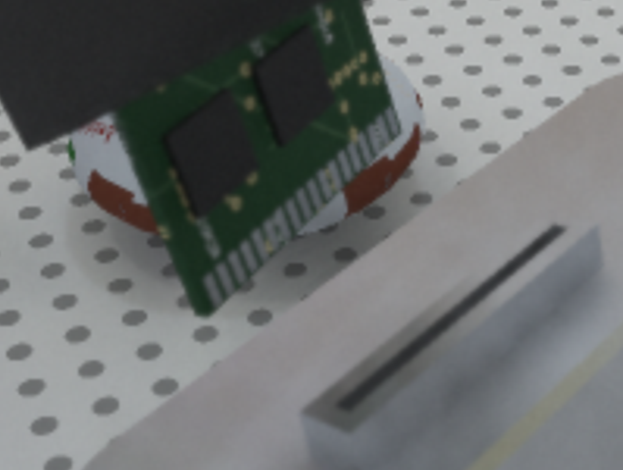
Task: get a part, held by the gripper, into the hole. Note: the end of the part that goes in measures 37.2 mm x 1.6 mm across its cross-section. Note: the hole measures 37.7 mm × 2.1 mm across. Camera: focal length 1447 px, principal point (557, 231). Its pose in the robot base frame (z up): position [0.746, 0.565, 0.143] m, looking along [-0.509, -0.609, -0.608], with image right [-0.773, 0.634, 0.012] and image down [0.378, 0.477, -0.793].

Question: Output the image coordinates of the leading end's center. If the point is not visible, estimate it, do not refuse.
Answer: (307, 218)
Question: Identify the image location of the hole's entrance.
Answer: (459, 310)
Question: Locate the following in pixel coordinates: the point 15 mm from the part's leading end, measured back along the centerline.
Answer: (263, 97)
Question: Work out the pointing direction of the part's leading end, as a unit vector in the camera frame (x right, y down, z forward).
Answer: [0.22, 0.83, 0.51]
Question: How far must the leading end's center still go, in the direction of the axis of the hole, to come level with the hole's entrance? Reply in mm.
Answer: 9.7 mm
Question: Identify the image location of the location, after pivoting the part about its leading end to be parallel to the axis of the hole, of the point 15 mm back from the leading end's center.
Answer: (278, 95)
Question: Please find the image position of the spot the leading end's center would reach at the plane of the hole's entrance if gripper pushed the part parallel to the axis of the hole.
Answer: (325, 290)
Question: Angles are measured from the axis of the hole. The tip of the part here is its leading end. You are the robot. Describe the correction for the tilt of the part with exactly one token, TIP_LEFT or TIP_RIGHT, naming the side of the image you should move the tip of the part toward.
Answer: TIP_LEFT
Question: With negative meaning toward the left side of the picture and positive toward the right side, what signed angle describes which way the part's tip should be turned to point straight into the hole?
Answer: -5.7°
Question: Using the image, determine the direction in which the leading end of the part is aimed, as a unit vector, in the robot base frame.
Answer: [-0.11, 0.22, -0.97]
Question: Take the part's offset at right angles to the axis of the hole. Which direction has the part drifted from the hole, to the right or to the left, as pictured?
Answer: It has drifted to the left.
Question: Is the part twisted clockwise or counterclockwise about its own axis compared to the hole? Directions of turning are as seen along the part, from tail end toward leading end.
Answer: counterclockwise
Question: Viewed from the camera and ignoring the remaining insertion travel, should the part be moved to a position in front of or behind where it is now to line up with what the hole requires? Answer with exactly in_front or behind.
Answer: in_front
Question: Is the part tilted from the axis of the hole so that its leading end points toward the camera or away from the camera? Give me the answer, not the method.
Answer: toward
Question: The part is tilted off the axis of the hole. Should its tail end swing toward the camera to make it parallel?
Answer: yes
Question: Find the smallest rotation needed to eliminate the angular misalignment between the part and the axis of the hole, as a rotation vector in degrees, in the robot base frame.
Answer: [-4, -4, 0]
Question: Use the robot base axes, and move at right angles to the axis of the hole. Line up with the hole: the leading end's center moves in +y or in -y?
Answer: +y
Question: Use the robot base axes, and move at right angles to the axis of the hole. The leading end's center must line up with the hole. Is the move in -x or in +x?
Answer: -x
